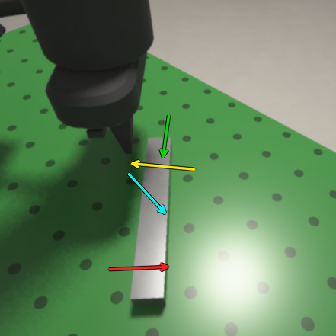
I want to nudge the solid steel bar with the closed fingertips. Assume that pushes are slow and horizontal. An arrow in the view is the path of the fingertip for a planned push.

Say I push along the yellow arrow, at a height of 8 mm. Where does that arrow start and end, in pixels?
From [194, 169] to [132, 163]

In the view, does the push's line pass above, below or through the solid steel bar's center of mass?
Above it

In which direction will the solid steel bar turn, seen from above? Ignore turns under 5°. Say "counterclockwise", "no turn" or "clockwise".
counterclockwise
